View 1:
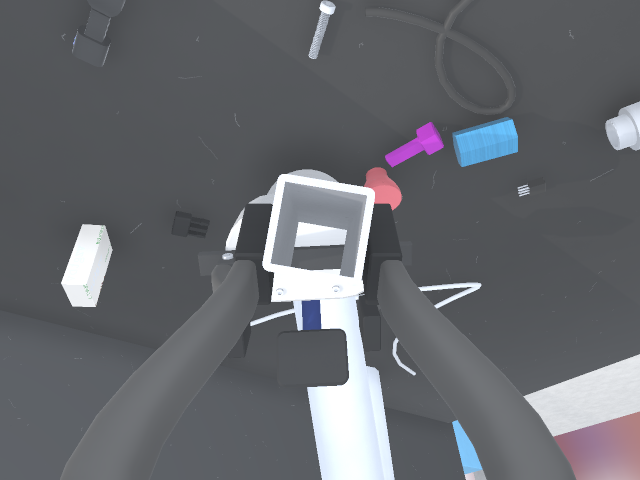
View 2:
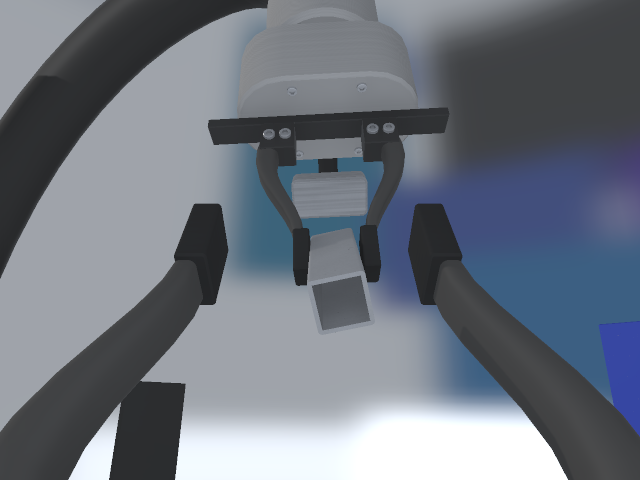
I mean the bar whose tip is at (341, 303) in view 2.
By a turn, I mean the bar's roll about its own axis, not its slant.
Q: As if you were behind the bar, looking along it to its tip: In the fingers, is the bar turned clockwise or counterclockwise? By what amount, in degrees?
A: 10° clockwise
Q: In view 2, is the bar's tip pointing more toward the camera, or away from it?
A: toward
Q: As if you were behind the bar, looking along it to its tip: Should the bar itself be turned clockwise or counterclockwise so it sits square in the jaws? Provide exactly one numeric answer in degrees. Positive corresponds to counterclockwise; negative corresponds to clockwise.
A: 10
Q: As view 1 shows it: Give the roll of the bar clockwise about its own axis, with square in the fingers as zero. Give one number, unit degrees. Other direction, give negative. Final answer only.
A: 10
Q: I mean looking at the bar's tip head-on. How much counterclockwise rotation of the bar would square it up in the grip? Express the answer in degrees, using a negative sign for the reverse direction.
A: -10
